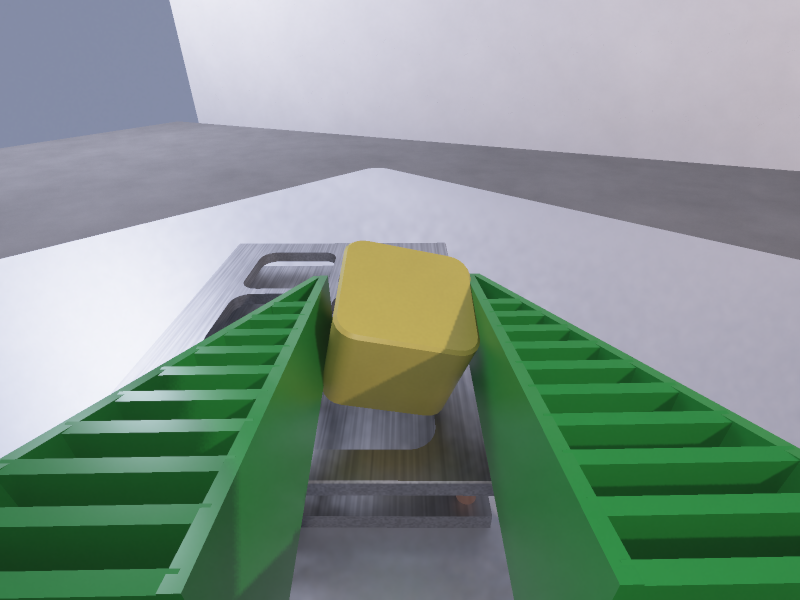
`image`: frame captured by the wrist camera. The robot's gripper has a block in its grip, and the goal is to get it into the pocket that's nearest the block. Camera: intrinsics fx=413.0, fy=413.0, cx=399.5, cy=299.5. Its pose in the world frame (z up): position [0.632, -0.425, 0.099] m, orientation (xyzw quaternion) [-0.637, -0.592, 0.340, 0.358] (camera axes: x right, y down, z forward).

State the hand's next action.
Swing the block's back end 12° to the left and 16° away from the viewer, pivoting on its bottom. Move the block 5.2 mm to the left and 6.1 mm toward the viewer. Then push it straight in.
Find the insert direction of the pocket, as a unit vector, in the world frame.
[0.00, 0.00, -1.00]
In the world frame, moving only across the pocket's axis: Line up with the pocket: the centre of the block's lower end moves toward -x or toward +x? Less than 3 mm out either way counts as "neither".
+x
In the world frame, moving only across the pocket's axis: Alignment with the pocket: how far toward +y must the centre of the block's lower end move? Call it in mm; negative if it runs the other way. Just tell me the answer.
-5.2
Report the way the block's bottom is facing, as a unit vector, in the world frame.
[-0.26, -0.21, -0.94]
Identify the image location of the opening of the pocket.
(368, 396)
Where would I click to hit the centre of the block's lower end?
(385, 359)
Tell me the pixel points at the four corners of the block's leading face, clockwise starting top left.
(336, 309), (436, 325), (442, 416), (321, 401)
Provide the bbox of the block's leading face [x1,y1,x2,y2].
[321, 309, 442, 416]
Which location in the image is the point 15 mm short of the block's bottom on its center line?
(397, 324)
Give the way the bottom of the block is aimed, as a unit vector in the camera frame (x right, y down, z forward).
[-0.22, 0.68, 0.70]
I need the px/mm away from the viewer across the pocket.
2.6
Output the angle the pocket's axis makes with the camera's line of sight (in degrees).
46
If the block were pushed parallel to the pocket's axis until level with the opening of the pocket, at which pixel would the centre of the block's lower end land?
(386, 380)
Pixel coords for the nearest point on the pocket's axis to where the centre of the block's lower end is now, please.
(367, 374)
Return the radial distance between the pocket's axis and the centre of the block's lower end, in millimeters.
8.0
